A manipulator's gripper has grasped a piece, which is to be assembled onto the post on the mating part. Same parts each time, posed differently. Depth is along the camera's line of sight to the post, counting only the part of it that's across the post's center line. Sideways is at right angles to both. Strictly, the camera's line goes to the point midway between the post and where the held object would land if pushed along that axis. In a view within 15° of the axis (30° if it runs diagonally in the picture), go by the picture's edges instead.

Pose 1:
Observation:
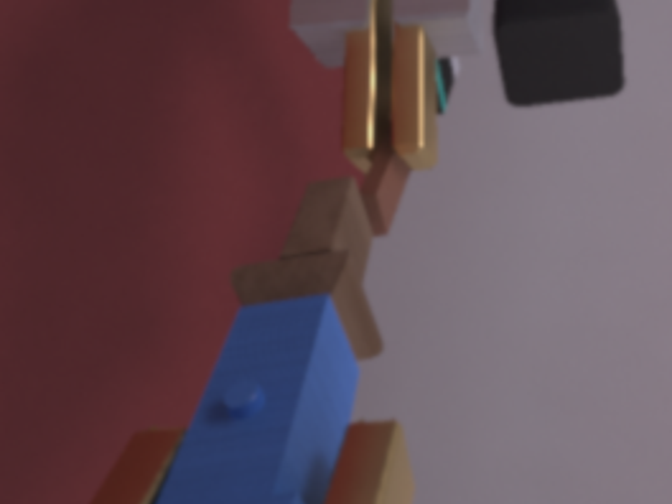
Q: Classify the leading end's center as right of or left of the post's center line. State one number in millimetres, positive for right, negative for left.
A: -5.6

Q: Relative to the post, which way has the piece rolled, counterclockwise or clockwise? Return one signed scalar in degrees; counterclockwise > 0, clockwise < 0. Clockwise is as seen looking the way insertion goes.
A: 1

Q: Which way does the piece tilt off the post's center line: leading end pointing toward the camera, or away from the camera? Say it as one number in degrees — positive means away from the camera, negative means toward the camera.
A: 0

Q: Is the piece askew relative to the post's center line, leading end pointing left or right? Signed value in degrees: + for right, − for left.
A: -5

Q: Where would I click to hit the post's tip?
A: (372, 215)

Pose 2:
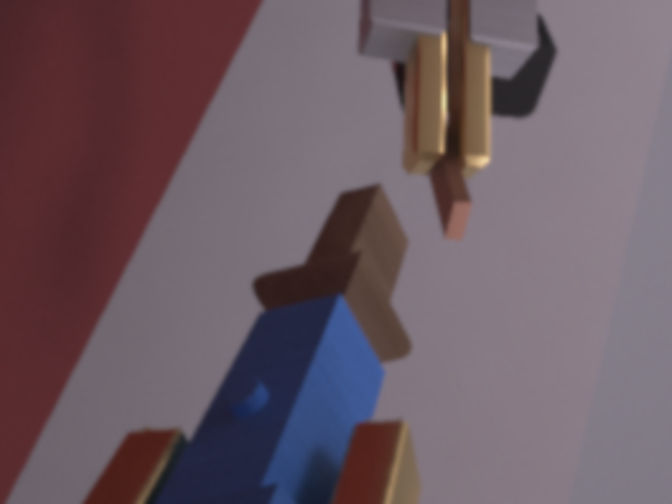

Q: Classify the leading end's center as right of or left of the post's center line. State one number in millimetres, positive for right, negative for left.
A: -15.7

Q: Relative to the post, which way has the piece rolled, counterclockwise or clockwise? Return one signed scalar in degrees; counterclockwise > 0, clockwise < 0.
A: 32

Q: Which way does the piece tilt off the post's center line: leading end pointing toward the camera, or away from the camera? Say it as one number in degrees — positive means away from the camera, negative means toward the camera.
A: 5

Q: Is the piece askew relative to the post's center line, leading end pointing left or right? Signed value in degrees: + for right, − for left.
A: 16

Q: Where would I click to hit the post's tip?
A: (458, 221)

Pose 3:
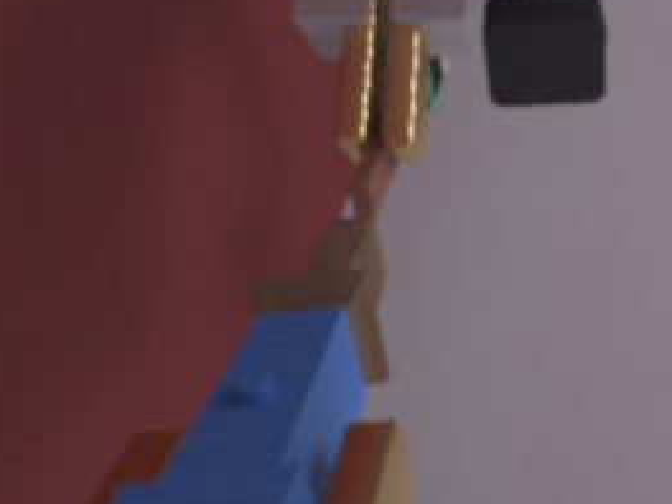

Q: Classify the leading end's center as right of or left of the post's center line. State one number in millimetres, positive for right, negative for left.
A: 3.2

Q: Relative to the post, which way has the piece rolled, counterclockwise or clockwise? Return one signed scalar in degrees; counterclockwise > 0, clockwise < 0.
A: 4

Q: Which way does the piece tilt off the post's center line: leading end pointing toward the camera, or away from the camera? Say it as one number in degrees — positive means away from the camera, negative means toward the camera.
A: 8

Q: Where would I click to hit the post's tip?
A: (361, 203)

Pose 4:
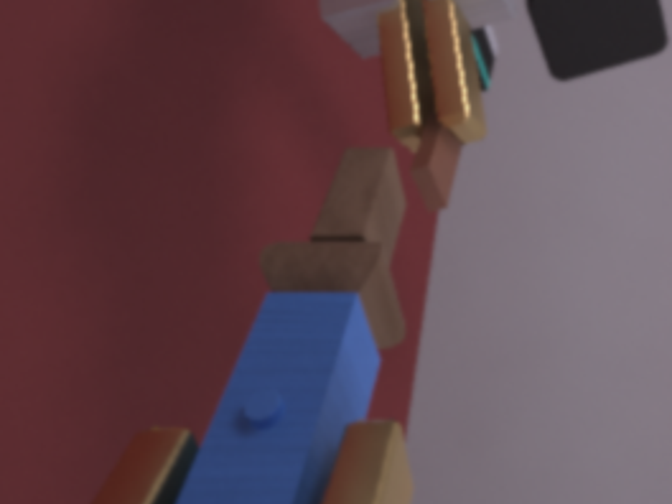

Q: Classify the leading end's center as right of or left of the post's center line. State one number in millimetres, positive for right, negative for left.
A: -9.6

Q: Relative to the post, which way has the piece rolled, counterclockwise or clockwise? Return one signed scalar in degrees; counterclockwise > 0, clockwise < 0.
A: -14

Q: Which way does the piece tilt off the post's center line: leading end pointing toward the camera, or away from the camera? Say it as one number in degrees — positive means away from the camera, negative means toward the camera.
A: -11

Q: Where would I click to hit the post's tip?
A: (428, 189)

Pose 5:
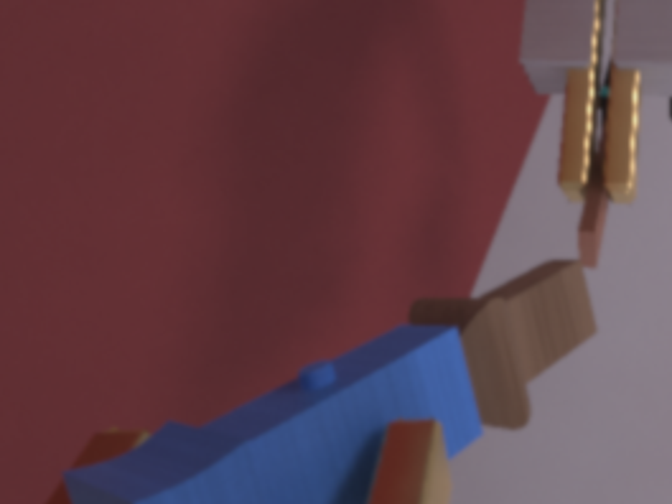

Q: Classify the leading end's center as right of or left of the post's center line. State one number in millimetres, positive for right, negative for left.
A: -1.0

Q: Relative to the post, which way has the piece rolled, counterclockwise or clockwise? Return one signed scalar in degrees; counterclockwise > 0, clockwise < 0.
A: 19

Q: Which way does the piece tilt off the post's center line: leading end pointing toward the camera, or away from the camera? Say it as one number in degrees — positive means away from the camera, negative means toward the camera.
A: 11

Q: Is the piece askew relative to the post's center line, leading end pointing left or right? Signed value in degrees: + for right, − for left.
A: 30

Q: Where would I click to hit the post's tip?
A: (587, 250)
